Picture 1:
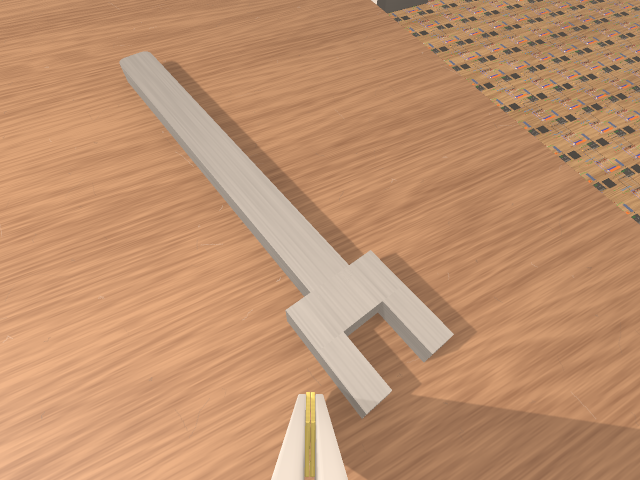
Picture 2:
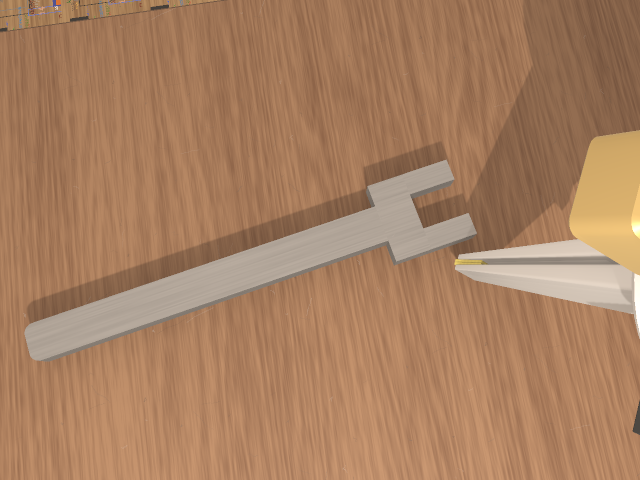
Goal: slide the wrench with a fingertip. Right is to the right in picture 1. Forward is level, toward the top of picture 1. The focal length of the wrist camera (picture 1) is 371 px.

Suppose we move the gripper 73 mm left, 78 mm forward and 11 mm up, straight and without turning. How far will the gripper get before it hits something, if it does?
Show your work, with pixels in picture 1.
Path of the gripper's tip: (310, 415) to (137, 204)
Height above the table: 6 mm to 17 mm
Nothing is in the way.
Answer: All the way

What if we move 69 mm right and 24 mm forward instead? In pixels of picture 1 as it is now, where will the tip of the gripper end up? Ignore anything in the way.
(500, 343)

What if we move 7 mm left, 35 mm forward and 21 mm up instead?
(290, 290)

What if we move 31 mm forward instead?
(311, 325)
